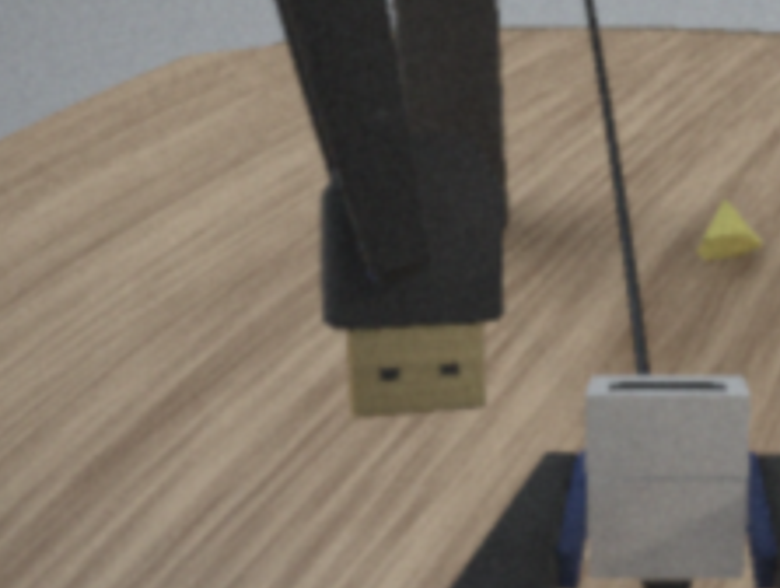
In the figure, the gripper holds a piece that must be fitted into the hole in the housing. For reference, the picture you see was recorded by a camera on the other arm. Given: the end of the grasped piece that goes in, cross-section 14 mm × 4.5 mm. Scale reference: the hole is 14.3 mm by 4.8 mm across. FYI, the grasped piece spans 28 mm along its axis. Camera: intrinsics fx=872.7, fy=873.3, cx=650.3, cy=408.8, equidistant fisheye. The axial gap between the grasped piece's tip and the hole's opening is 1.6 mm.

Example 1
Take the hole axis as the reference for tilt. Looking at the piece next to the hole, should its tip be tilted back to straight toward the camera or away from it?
Its tip should be tilted back away from the camera.

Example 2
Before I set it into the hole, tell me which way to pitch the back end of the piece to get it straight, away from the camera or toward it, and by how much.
Toward the camera by 4°

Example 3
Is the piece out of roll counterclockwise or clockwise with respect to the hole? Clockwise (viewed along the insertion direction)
Counterclockwise

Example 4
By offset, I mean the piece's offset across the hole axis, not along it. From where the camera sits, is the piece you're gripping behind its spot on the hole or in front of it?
In front

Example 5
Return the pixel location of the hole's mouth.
(667, 385)

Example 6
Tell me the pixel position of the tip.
(415, 410)

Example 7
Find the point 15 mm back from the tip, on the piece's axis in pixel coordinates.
(411, 265)

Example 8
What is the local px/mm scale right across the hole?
8.1

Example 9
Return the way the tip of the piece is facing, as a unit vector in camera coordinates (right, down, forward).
[0.00, 0.98, 0.18]

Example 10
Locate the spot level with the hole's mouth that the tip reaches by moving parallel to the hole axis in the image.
(417, 425)
